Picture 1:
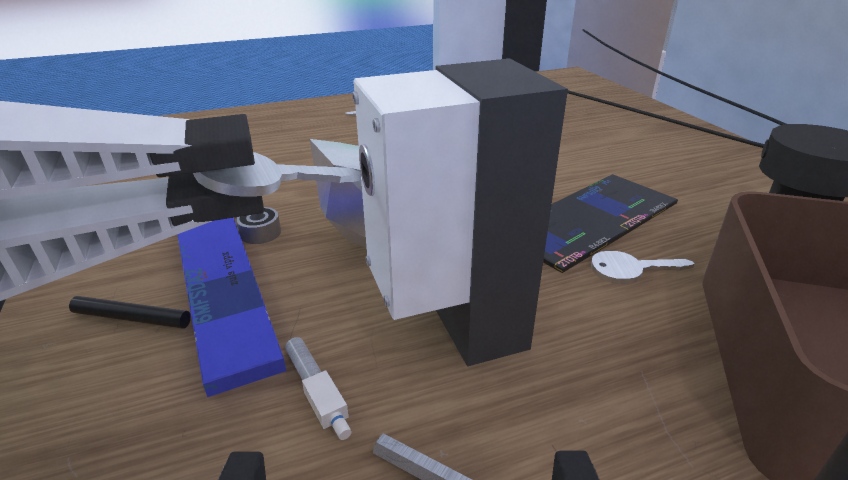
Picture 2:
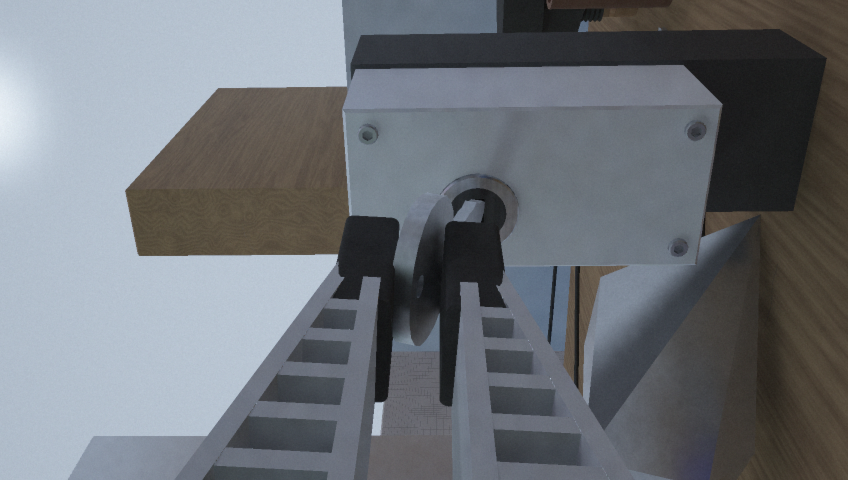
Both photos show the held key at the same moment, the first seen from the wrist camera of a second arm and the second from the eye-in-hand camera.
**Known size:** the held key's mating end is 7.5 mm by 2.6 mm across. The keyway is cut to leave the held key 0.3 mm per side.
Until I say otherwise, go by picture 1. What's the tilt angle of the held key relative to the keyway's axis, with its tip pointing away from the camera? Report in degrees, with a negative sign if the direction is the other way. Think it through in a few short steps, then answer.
If it were straight, the held key would be seen about 80° from end-on
It's seen about 64° from end-on
Its rear end leans 80 - 64 = 16° closer to the camera, so its tip points farther from the camera
=> +16

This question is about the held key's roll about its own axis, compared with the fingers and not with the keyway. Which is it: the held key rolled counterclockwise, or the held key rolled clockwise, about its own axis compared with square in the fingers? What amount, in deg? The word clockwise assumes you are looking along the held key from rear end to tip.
Clockwise, 1°

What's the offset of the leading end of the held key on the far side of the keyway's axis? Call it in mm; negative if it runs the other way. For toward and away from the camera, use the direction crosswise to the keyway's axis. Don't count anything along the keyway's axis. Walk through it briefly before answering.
Picture 1: tip at [359, 175], keyway at [365, 170]
Picture 2: tip at [478, 206], keyway at [477, 214]
Let g be the gap along the axis, d the offset away from picture 1's camera, and s the offset downward in picture 1
s ≈ 1.8 mm
In picture 1 it looks 2.2 mm out along the axis: 0.98 g + 0.19 d = 2.2
In picture 2 it looks -1.9 mm out along the axis: 0.44 g + 0.84 d - 0.31 s = -1.9
Solving: g = 2.8 mm, d = -3.1 mm
=> -3.1

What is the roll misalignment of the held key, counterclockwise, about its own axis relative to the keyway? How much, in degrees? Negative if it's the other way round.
-4

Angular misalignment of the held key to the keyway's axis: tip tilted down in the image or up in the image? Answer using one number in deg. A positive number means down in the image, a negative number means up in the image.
+10

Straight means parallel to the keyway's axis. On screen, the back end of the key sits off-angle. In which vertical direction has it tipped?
Up

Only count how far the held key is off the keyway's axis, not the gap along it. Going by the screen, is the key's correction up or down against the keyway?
The correction is up on the screen.

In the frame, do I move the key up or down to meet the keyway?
up

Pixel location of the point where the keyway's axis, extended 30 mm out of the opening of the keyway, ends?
[283, 182]

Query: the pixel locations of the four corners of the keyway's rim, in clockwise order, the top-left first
[362, 162], [367, 170], [367, 178], [362, 169]

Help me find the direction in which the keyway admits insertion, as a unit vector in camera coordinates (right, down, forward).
[0.94, -0.18, 0.27]

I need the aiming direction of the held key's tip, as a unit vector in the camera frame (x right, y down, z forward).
[0.84, -0.03, 0.54]

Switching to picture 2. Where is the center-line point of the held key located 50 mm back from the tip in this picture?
[412, 282]

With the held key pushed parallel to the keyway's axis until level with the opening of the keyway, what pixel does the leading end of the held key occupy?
[478, 200]

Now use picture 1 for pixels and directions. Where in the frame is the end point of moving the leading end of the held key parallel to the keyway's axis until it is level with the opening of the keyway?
[367, 174]

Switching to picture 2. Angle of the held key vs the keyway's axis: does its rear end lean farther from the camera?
No
